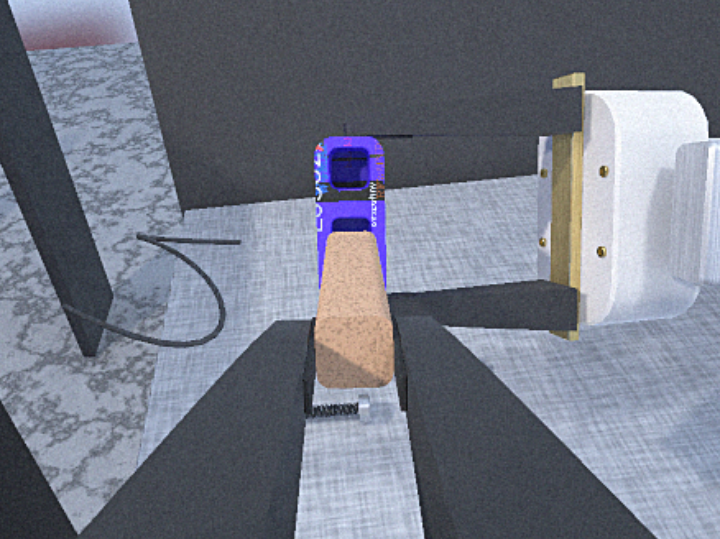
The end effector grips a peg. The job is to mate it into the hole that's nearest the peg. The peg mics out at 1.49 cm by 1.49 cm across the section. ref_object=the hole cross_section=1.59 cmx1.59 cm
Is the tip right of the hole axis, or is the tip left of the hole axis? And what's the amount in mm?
0 mm
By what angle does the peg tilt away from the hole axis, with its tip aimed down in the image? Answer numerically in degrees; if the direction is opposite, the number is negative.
-8.4
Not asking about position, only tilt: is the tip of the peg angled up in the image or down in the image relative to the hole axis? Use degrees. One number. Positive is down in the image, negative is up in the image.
-8.4
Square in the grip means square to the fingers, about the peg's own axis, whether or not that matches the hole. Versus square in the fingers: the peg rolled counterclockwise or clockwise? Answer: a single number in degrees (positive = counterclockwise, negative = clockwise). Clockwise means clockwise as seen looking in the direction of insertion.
0.0
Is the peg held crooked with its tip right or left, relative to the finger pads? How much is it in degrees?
0.0 deg
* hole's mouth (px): (351, 238)
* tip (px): (351, 255)
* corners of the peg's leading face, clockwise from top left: (326, 232), (376, 230), (376, 278), (327, 280)
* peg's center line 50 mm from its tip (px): (353, 315)
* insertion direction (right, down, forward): [-0.01, -0.13, 0.99]
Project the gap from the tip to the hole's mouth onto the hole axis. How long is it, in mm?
Unclear when looking along the axis: probably 43 to 68 mm. A look from the side would help.
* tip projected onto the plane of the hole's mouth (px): (351, 238)
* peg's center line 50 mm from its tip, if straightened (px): (352, 283)
